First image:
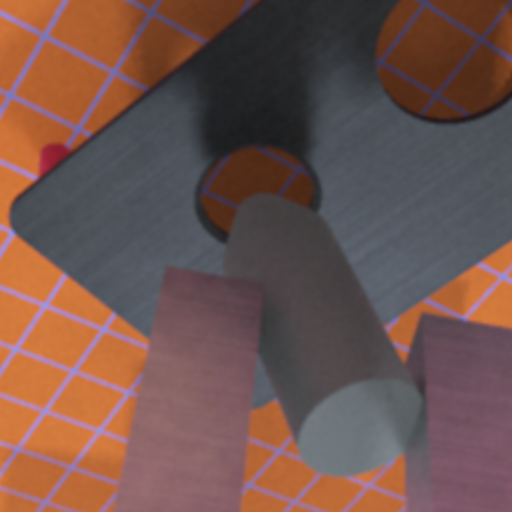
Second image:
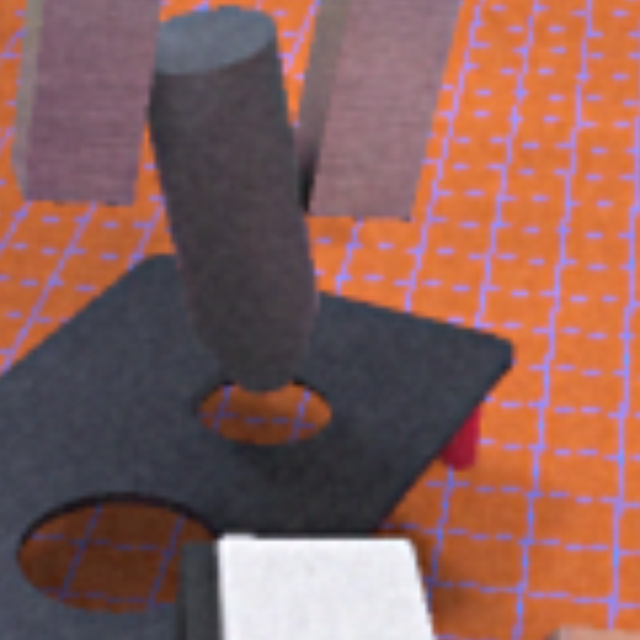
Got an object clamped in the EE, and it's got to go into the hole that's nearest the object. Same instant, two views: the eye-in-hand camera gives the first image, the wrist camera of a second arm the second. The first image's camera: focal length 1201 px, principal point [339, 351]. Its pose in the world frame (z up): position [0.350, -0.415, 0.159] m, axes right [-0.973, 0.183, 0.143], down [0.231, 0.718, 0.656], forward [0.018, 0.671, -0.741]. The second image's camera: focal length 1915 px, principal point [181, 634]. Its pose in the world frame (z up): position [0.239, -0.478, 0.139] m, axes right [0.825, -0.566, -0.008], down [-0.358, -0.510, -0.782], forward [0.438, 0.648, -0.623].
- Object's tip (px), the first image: [260, 214]
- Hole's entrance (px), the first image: [258, 199]
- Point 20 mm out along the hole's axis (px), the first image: [272, 285]
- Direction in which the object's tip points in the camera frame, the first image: [-0.32, -0.65, 0.69]
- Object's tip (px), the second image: [266, 376]
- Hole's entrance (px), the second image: [265, 403]
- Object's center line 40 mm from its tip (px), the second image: [208, 68]
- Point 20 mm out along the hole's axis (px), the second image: [268, 254]
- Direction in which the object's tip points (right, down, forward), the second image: [0.18, 0.74, 0.65]
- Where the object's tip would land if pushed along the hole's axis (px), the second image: [265, 402]
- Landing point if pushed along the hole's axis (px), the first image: [257, 199]

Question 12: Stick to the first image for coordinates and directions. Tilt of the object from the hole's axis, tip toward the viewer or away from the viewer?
Toward

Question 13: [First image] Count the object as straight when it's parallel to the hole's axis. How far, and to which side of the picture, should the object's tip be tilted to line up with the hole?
10° to the right

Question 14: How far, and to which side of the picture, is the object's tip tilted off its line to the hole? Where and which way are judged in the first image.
10° to the left

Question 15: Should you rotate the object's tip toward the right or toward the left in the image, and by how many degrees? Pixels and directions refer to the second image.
Toward the left, 10°

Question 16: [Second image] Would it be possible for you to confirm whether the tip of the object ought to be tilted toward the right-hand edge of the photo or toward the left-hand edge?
It ought to be tilted toward the left-hand edge.
